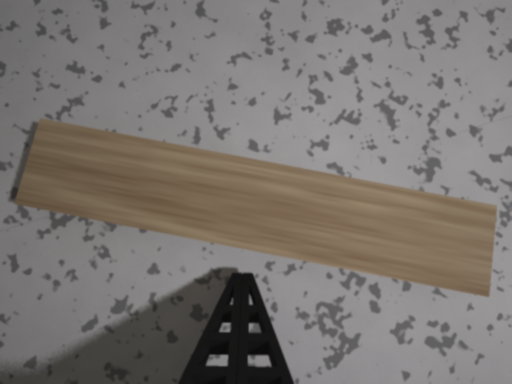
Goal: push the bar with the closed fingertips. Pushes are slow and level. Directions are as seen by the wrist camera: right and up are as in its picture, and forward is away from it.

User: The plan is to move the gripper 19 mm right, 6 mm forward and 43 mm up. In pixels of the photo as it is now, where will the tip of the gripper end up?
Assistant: [283, 185]

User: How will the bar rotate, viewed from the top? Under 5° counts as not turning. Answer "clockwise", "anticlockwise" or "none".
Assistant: anticlockwise
